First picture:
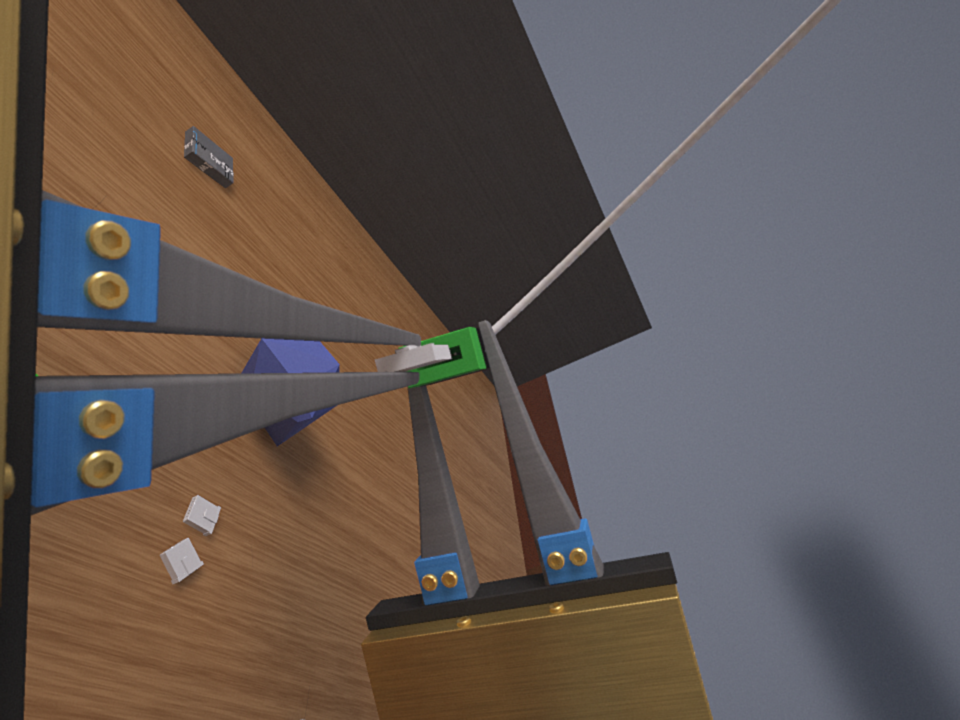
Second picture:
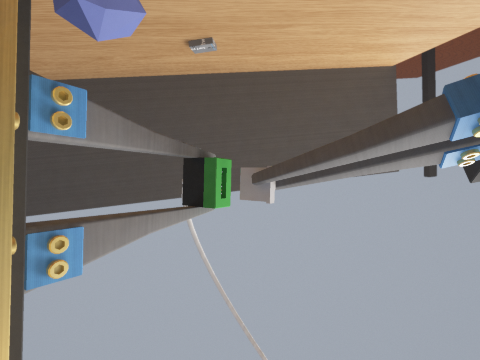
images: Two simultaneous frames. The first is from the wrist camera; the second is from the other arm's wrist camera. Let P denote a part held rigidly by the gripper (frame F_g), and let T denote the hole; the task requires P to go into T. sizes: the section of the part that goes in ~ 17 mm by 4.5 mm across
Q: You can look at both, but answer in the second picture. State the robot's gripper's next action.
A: It's lined up and straight, so slide it straight in.
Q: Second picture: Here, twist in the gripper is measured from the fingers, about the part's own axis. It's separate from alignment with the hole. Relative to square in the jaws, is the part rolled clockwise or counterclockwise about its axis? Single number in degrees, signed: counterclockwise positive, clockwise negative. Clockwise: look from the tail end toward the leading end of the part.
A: 18
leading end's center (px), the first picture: (425, 358)
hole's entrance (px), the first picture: (438, 358)
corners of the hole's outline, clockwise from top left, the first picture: (414, 357), (459, 345), (462, 358), (417, 371)
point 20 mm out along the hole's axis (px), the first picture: (417, 358)
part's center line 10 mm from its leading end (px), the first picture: (414, 359)
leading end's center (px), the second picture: (242, 183)
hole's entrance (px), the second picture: (224, 183)
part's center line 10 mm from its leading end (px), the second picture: (258, 184)
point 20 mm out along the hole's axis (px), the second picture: (255, 184)
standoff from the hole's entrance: 11.9 mm
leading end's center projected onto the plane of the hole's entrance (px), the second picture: (224, 183)
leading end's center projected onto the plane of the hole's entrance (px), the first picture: (437, 358)
